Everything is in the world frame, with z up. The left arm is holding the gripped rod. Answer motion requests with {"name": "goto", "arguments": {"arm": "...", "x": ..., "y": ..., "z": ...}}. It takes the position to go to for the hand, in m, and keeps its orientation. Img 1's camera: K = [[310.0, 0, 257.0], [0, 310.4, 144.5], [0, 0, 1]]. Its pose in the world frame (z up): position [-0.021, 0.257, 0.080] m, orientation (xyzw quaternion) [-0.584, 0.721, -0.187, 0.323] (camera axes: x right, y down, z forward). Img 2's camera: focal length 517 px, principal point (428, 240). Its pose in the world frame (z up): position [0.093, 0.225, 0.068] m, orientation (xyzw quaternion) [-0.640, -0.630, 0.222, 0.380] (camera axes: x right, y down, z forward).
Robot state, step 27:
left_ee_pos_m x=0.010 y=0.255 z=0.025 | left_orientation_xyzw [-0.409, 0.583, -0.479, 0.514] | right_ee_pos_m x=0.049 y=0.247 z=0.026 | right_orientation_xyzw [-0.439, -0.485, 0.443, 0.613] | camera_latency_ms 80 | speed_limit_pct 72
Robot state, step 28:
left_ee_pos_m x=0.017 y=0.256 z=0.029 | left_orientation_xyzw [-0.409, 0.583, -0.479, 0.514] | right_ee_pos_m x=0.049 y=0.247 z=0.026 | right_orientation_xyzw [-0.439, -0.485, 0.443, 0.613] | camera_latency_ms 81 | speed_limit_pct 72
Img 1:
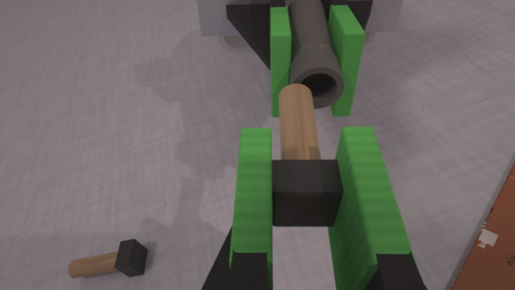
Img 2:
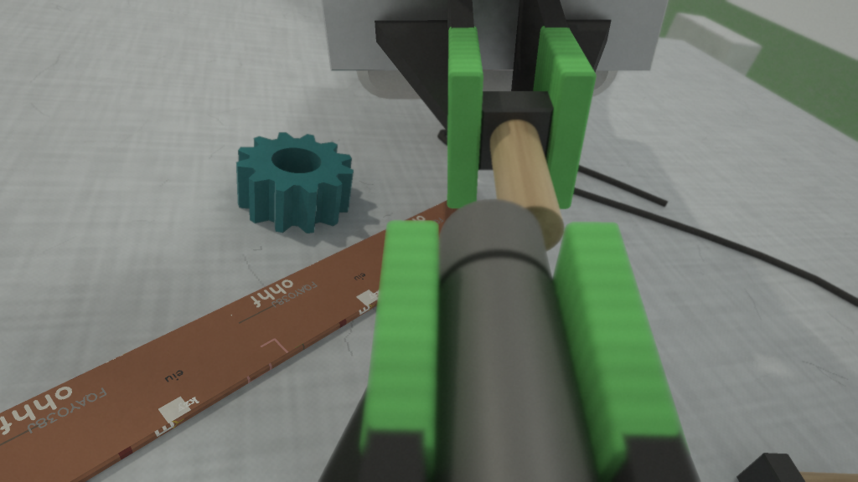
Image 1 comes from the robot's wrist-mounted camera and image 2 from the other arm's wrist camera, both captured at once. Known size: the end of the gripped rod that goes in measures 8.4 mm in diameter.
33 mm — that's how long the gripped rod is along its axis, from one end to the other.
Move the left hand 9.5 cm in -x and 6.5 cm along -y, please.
{"name": "goto", "arguments": {"arm": "left", "x": -0.078, "y": 0.191, "z": 0.029}}
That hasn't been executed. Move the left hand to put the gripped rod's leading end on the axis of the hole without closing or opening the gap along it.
{"name": "goto", "arguments": {"arm": "left", "x": 0.016, "y": 0.250, "z": 0.028}}
